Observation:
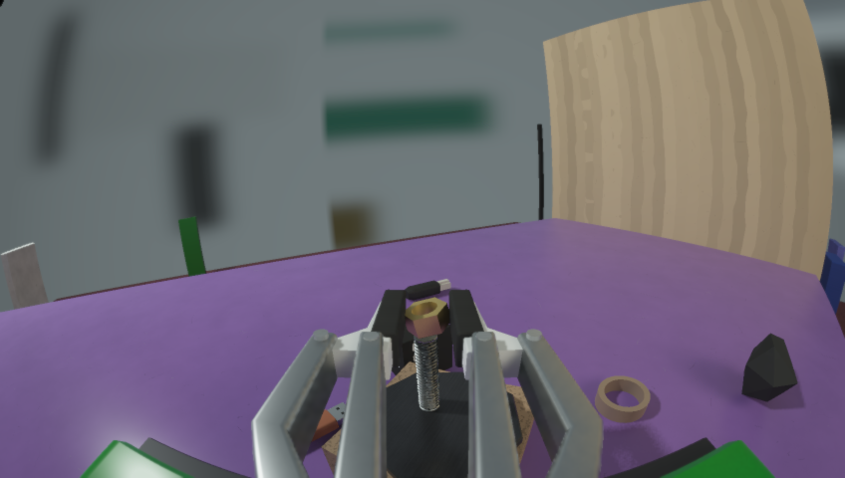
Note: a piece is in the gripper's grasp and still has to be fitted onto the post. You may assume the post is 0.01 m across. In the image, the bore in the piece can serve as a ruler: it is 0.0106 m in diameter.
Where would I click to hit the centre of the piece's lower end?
[429, 326]
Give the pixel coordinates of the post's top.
[425, 335]
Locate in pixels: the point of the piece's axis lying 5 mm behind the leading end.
[426, 315]
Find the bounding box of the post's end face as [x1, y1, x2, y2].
[414, 330, 437, 341]
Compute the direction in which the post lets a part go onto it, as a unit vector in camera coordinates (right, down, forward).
[0.05, 0.97, 0.24]
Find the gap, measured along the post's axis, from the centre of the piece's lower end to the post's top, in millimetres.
4 mm
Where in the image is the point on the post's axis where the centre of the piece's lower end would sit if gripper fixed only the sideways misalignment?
[425, 326]
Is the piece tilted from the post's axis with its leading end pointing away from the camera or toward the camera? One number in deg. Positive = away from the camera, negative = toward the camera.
1
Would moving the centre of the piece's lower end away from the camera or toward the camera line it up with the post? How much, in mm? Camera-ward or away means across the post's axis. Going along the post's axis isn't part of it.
0 mm
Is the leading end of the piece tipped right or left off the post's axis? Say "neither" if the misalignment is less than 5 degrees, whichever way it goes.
right
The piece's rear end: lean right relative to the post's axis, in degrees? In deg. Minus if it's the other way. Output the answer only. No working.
-12
